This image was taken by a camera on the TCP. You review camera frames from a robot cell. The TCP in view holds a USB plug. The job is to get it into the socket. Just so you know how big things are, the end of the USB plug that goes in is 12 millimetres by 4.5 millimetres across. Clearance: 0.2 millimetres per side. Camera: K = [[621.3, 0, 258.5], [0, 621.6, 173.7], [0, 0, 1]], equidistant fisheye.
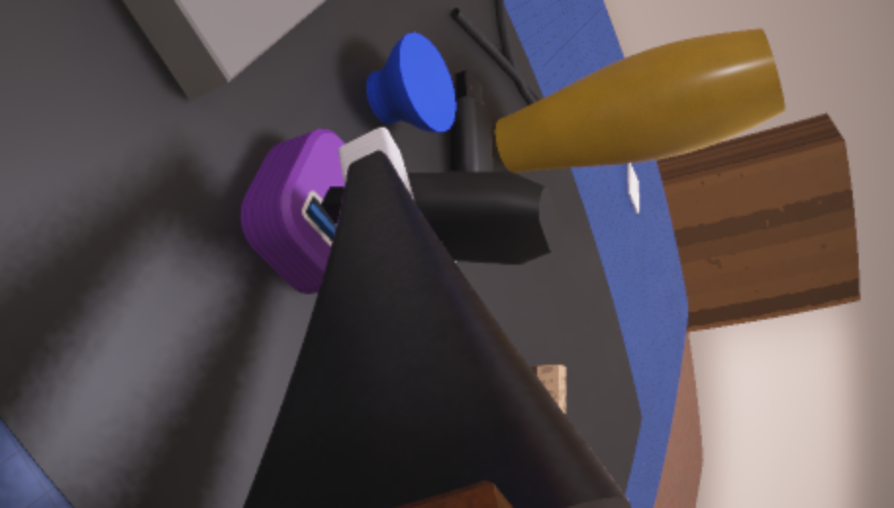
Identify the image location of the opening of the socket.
[326, 223]
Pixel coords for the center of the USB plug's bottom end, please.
[338, 214]
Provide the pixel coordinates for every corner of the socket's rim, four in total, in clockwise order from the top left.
[312, 194], [346, 233], [339, 251], [304, 212]
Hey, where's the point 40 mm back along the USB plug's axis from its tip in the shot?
[533, 219]
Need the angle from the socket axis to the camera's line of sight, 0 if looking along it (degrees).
51°
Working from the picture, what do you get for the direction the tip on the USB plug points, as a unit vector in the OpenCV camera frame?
[-0.71, 0.02, 0.70]
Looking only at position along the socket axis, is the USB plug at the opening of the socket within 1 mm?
No
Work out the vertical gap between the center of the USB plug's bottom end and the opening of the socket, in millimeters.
5.1 mm
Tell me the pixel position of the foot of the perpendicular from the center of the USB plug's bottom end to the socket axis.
[345, 219]
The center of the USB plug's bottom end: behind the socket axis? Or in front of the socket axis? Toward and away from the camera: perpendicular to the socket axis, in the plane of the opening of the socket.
In front
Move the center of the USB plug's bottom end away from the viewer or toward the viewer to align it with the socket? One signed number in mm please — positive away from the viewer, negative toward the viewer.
2.1
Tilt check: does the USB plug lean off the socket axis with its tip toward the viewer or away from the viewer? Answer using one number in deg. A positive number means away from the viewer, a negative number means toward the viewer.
0
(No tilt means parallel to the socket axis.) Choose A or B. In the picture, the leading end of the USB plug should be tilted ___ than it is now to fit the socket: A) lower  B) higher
A
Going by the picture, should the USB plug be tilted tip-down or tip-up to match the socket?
tip-down
